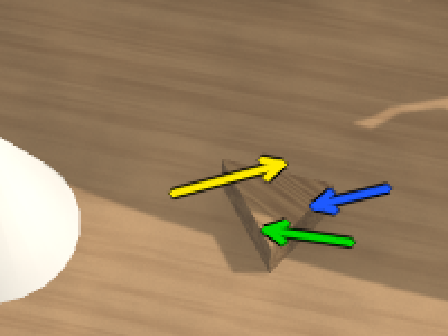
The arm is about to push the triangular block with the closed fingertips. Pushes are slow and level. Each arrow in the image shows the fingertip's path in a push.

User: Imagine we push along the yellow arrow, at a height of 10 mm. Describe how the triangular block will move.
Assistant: It slides, and turns clockwise by about 60° (seen from above).
